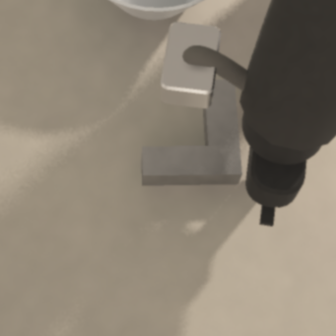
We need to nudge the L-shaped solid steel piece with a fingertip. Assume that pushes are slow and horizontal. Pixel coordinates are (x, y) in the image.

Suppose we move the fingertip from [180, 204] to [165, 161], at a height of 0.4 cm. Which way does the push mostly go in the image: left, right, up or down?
up

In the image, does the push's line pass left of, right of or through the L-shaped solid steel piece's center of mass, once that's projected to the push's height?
Left of it

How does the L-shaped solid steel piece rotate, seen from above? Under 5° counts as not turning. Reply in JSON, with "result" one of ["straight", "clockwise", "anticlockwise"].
{"result": "clockwise"}
